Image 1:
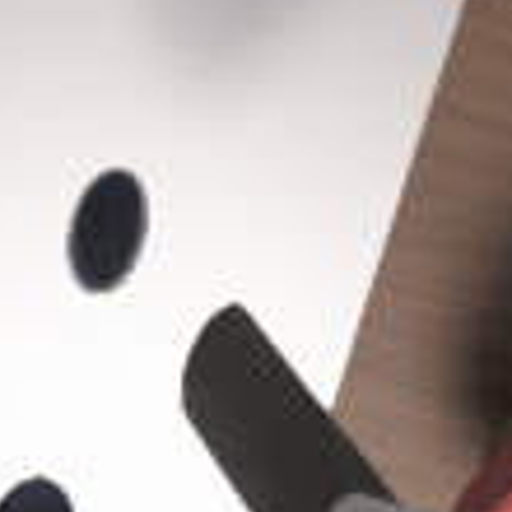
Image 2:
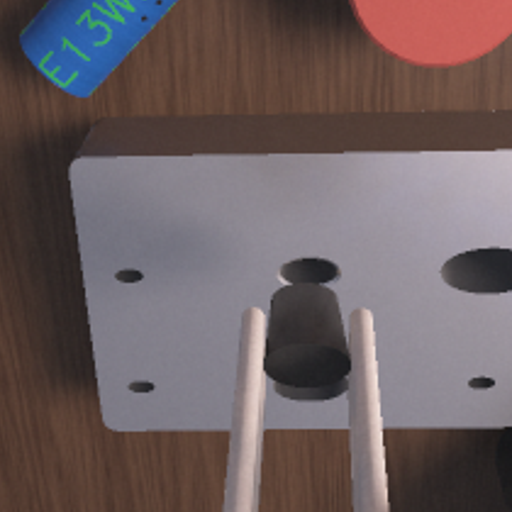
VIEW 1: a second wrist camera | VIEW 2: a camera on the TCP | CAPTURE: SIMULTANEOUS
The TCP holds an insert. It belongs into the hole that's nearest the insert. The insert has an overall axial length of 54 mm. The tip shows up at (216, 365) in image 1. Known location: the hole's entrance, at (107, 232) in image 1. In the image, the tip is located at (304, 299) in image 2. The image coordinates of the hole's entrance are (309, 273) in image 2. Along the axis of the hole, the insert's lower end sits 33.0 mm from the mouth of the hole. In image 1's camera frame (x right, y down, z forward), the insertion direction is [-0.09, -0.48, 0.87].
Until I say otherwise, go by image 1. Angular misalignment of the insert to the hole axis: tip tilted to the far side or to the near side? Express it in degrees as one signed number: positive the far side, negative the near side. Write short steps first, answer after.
Tip at (216, 365)
20 mm back along its center line: (291, 470)
If it were straight, that would be at (226, 457)
The difference has a component of 20.4 px to the far side
At about 10.05 px/mm, that's 20.4 / 10.05 = 2.0 mm
Its tail end leans asin(2.0 / 20) = 6° that way, so its tip points to the near side
Final answer: -6
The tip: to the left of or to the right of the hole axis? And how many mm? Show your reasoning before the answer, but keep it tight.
Tip at (216, 365), hole at (107, 232)
Gap along the axis ≈ 33.0 mm
Pushed straight in, it lands at (204, 249)
Its miss has a component of 96.0 px right
Scale that way ≈ 8.84 px/mm
Offset = 96.0 / 8.84 = 10.9 mm
Final answer: right, 10.9 mm
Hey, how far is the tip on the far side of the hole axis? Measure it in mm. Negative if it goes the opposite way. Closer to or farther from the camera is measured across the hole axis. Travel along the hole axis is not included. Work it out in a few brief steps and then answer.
Image 1: tip at (216, 365), hole at (107, 232)
Image 2: tip at (304, 299), hole at (309, 273)
Let g be the gap along the axis, d the offset away from image 1's camera, and s the offset to the right in image 1
s ≈ 10.9 mm
In image 1 it looks 12.4 mm out along the axis: 0.33 g + 0.94 d - 0.07 s = 12.4
In image 2 it looks 5.4 mm out along the axis: 0.46 g - 0.26 d - 0.85 s = 5.4
Solving: g = 33.2 mm, d = 2.3 mm
Final answer: +2.3
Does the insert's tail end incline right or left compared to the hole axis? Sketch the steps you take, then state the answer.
Tip at (216, 365)
20 mm back along its center line: (291, 470)
If it were straight, that would be at (226, 457)
The difference has a component of 65.5 px right
At about 11.24 px/mm, that's 65.5 / 11.24 = 5.8 mm
Its tail end leans asin(5.8 / 20) = 17° that way, so its tip points left
Final answer: right
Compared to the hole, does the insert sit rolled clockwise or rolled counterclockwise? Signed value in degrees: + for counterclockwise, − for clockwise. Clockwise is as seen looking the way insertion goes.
-1
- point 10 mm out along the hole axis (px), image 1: (106, 263)
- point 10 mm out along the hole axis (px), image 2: (309, 293)
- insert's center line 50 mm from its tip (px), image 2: (306, 358)
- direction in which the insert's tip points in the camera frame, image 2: [0.00, -0.18, 0.98]
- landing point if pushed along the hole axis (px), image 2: (304, 232)
